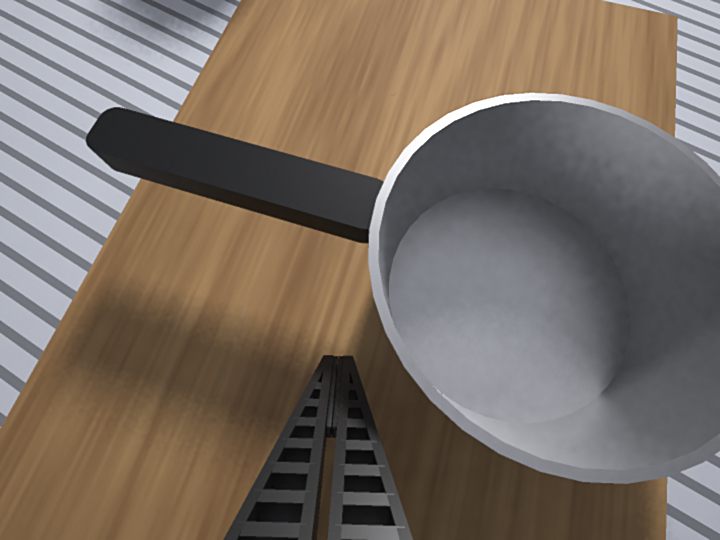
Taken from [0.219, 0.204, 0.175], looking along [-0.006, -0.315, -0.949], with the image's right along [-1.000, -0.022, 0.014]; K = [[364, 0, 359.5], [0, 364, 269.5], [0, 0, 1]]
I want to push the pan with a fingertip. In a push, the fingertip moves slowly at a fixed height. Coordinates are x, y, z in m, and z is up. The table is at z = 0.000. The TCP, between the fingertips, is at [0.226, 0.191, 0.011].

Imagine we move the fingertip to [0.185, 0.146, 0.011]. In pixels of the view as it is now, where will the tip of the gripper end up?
[428, 265]

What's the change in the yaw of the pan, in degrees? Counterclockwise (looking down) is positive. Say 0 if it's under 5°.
-8

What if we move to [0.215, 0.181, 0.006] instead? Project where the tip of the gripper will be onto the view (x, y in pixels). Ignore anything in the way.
[365, 339]

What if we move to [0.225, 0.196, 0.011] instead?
[340, 371]

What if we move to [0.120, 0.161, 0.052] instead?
[631, 273]

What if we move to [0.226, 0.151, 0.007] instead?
[342, 275]

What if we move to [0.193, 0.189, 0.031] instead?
[422, 351]
